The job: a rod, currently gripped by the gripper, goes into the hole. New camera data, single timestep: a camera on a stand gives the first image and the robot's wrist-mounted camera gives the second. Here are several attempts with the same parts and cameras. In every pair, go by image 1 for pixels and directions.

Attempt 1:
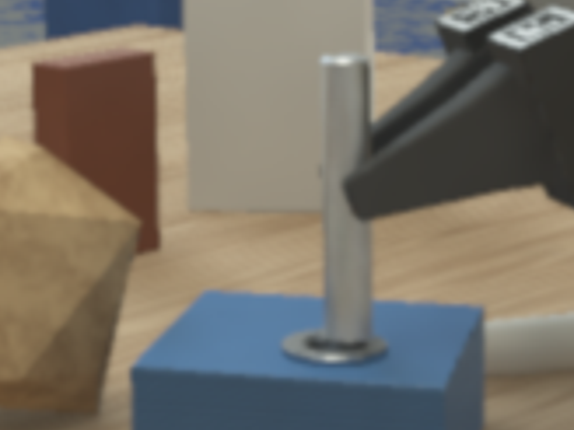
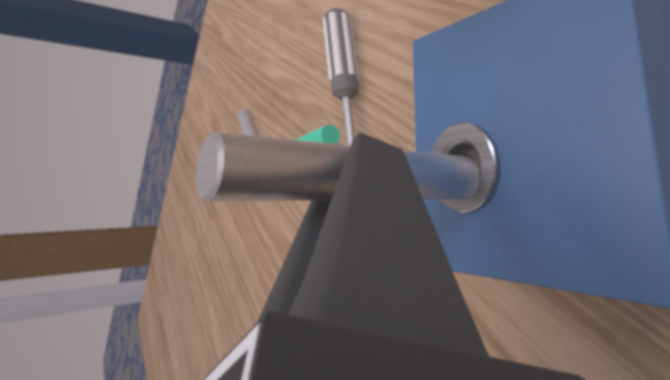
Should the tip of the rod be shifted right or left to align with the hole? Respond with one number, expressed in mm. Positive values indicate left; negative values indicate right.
3.3
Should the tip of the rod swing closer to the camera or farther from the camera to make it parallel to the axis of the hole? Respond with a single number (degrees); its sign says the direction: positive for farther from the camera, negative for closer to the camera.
3
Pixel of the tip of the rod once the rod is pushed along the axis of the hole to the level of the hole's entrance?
[349, 341]
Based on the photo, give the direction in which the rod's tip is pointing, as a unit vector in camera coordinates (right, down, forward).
[0.04, 0.99, 0.13]

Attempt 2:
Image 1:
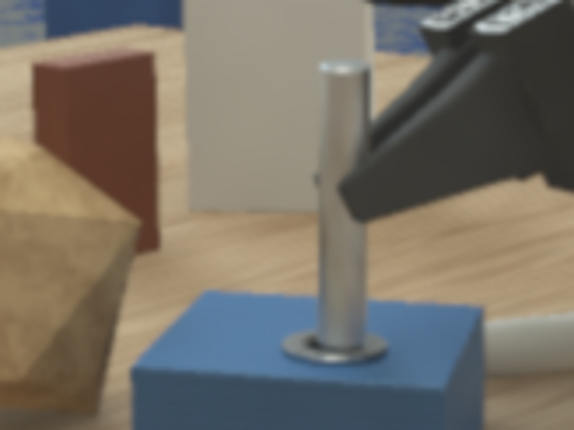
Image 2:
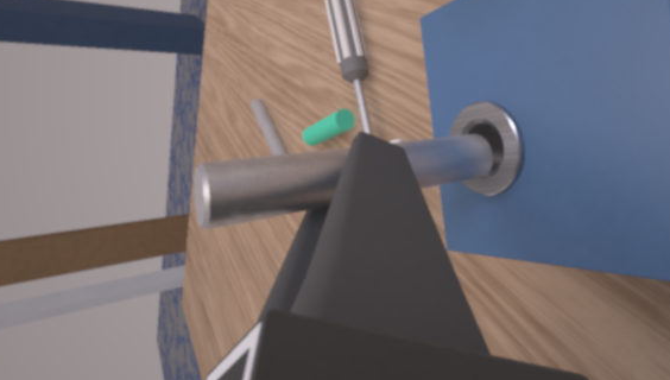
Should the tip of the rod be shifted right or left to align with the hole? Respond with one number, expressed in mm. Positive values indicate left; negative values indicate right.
1.6
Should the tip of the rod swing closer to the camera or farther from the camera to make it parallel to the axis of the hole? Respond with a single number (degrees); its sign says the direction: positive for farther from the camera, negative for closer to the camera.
-3
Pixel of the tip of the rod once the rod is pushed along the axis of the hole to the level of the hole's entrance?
[341, 343]
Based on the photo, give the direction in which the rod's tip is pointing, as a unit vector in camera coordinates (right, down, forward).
[0.04, 0.97, 0.24]

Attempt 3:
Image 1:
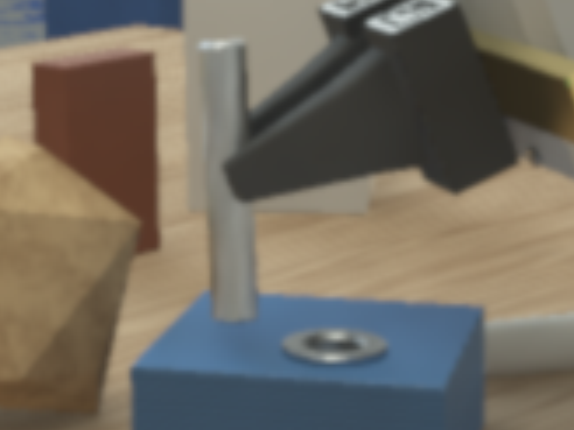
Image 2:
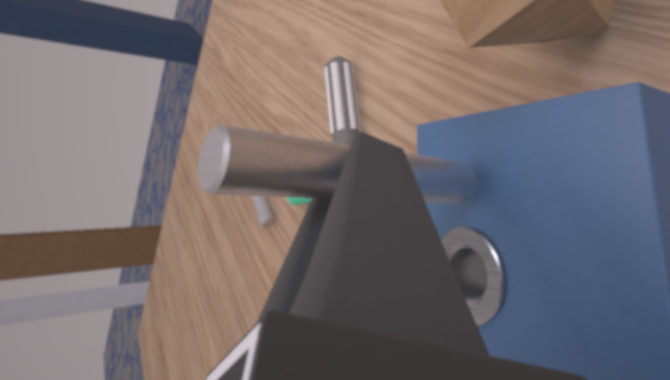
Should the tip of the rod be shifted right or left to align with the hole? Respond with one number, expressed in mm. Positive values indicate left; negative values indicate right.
-21.8
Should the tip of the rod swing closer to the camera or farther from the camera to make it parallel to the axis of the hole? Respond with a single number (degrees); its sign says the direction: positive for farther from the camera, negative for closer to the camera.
6
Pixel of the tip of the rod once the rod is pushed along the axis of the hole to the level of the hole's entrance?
[235, 332]
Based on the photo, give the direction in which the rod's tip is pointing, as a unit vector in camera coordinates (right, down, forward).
[0.06, 0.99, 0.08]

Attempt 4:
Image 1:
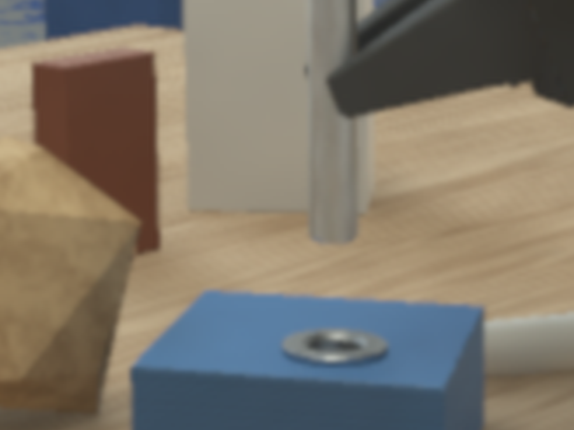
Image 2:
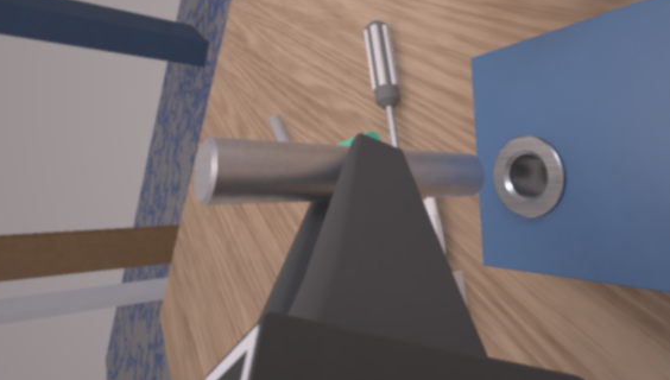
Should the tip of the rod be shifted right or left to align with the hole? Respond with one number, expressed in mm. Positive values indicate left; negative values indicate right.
0.0
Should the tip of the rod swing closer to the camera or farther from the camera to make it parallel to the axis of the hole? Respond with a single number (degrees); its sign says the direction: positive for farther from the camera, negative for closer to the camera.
0
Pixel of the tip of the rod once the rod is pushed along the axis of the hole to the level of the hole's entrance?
[334, 342]
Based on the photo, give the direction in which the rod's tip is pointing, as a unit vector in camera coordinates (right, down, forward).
[0.04, 0.98, 0.19]

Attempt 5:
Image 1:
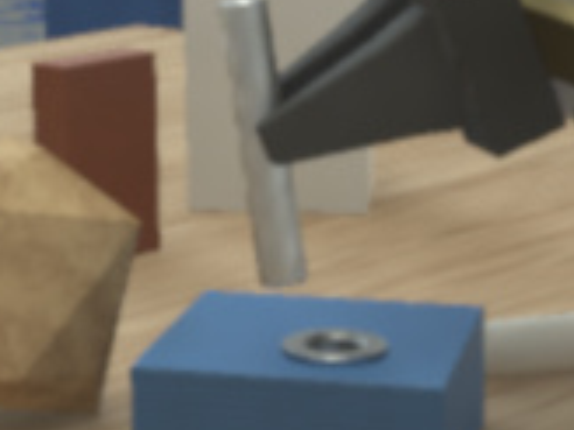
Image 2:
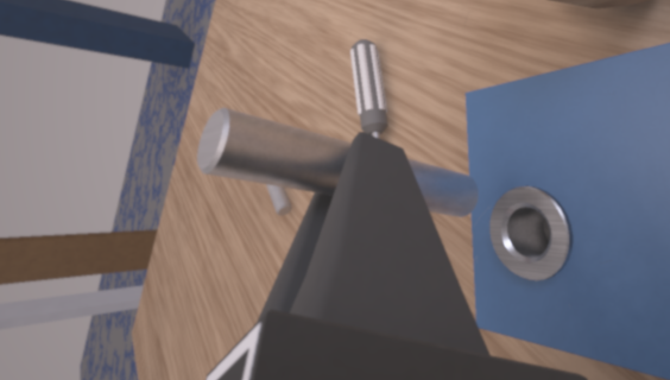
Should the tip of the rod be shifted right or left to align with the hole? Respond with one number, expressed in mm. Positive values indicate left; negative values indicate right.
-10.7
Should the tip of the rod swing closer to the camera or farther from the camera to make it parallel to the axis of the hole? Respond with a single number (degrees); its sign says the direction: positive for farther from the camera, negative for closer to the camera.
4
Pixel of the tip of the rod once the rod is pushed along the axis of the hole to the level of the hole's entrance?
[285, 349]
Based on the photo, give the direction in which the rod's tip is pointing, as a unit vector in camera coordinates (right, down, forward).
[0.16, 0.98, 0.10]

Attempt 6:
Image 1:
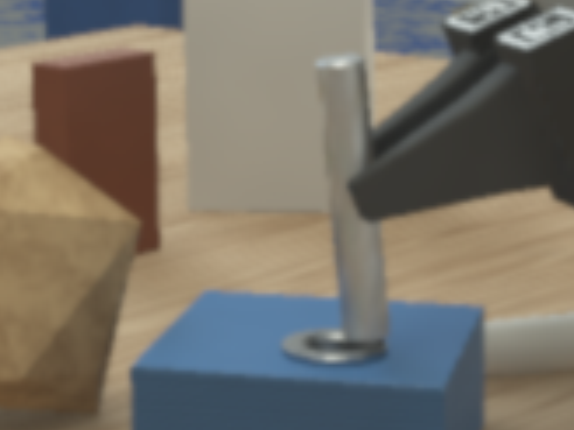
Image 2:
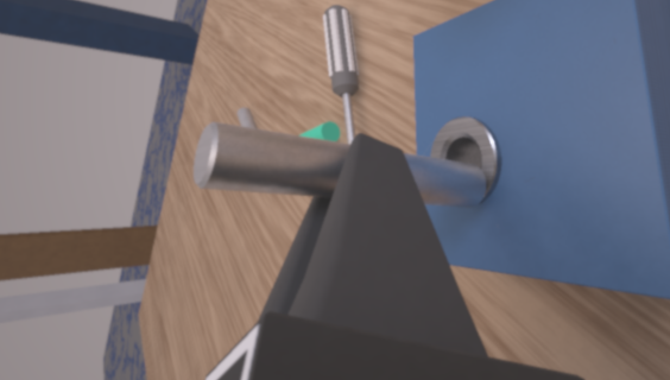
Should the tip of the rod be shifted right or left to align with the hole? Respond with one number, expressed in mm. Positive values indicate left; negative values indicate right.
7.1
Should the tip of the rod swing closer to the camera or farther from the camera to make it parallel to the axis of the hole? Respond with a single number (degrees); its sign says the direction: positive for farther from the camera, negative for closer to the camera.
0
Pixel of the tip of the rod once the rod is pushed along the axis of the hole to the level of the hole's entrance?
[366, 339]
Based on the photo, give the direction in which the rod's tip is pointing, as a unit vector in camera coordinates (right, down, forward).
[0.13, 0.98, 0.17]
